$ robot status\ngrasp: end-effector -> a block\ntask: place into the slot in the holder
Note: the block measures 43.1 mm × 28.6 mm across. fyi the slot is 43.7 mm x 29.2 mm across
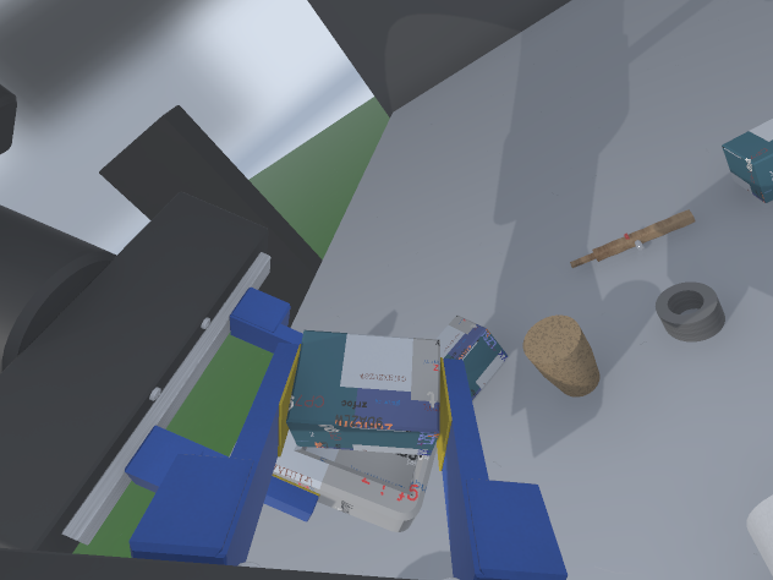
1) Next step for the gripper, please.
Tilt the block's rear end 3° right and 4° away from the camera, pivoting on its leading end. Twist it 15° clockwise, as seen from its rear end. Move the block 1.0 mm right and 3.1 mm away from the camera. Then push it straight in.
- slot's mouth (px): (368, 430)
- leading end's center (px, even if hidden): (368, 407)
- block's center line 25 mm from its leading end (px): (367, 380)
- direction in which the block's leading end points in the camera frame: [-0.05, 0.60, 0.80]
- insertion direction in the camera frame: [-0.10, 0.65, 0.75]
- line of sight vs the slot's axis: 20°
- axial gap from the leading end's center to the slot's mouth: 30.4 mm
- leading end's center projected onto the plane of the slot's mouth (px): (364, 438)
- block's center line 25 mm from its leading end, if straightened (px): (372, 374)
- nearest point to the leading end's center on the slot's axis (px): (372, 399)
